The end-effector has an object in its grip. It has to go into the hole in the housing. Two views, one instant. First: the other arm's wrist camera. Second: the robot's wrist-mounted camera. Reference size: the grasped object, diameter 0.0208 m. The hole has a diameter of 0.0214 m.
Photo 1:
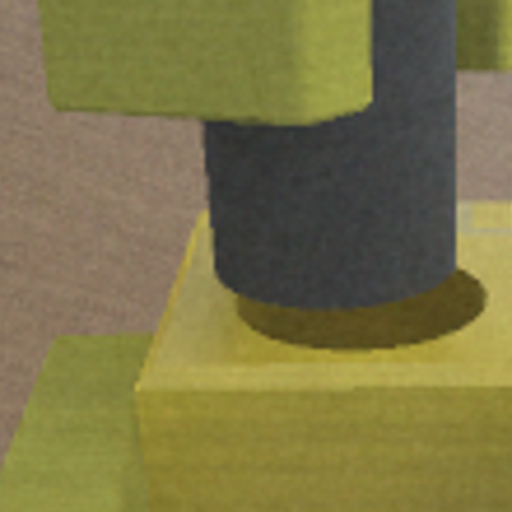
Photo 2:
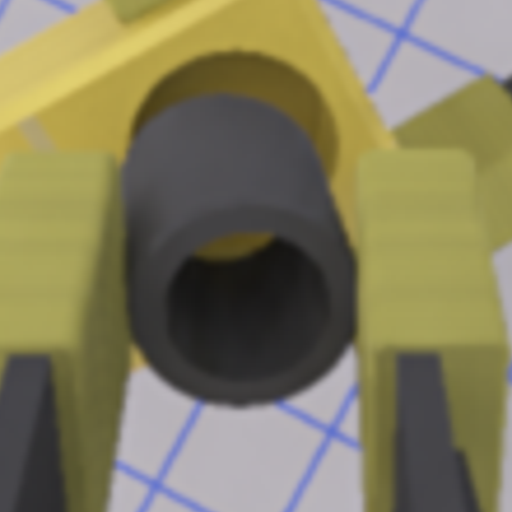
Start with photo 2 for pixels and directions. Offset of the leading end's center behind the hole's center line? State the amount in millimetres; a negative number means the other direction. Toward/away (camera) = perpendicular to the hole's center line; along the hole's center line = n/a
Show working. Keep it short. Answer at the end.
Photo 2: leading end at [221, 192], hole at [233, 152]
Photo 1: leading end at [335, 261], hole at [361, 298]
Let g be the gap along the axis, d the offset away from photo 2's camera, and s the offset to the right in photo 2
s ≈ -2.1 mm
In photo 2 it looks 3.5 mm out along the axis: 0.38 g + 0.93 d + 0.02 s = 3.5
In photo 1 it looks 3.2 mm out along the axis: 0.92 g + 0.13 d - 0.36 s = 3.2
Solving: g = 2.2 mm, d = 2.9 mm
=> 2.9
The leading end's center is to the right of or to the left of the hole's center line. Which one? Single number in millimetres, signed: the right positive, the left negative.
-2.1
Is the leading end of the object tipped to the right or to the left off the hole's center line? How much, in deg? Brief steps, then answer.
Leading end at [221, 192]
20 mm back along its center line: [241, 279]
If it were straight, that would be at [241, 279]
The difference has a component of 0.0 px to the left
At about 11.19 px/mm, that's 0.0 / 11.19 = 0.0 mm
Its tail end leans asin(0.0 / 20) = 0° that way
=> 0°
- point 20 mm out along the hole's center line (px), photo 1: [352, 59]
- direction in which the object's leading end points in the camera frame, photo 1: [0.02, 0.84, 0.54]
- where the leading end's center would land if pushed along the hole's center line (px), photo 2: [219, 184]
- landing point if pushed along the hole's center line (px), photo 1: [337, 285]
